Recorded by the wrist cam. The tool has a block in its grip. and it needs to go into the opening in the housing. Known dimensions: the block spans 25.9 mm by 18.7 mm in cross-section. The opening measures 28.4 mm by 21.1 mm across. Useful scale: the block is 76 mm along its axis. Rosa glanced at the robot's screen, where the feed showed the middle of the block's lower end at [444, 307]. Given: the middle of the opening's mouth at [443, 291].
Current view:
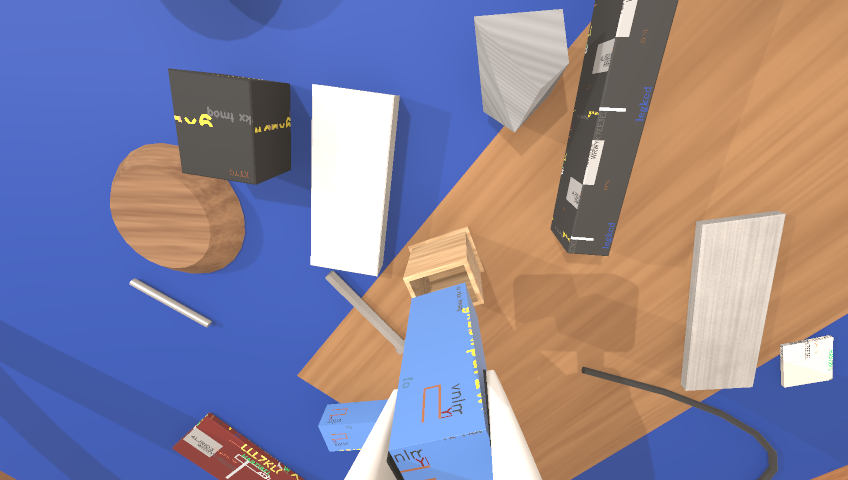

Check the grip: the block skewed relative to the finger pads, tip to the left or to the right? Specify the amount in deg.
3° left
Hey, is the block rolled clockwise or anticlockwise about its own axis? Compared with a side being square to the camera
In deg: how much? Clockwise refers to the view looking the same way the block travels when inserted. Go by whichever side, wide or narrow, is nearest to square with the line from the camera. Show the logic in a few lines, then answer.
Across its tip, its midline runs from [418, 314] to [471, 299]
Square to the camera, that would run from [416, 307] to [472, 307]
So it's rolled about 18° anticlockwise
So: 18° anticlockwise
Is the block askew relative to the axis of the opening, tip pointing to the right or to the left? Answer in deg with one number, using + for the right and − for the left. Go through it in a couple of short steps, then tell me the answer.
Tip at [444, 307]
50 mm back along its center line: [446, 388]
If it were straight, that would be at [439, 391]
The difference has a component of 7.0 px to the right
At about 3.03 px/mm, that's 7.0 / 3.03 = 2.3 mm
Its rear end leans asin(2.3 / 50) = 3° that way, so its tip points to the left
So: -3
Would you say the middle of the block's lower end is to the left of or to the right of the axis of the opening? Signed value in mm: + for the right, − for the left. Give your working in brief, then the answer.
Tip at [444, 307], opening at [443, 291]
Gap along the axis ≈ 10.1 mm
Pushed straight in, it lands at [445, 295]
Its miss has a component of 2.1 px to the right
Scale that way ≈ 2.04 px/mm
Offset = 2.1 / 2.04 = 1.0 mm
So: +1.0
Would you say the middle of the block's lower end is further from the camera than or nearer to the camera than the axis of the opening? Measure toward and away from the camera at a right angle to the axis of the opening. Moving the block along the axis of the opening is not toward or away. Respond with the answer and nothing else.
further
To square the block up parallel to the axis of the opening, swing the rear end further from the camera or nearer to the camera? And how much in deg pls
2° further
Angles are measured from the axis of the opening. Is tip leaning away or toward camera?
away
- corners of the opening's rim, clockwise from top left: [408, 281], [463, 264], [478, 301], [424, 316]
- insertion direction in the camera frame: [0.11, -0.38, 0.92]
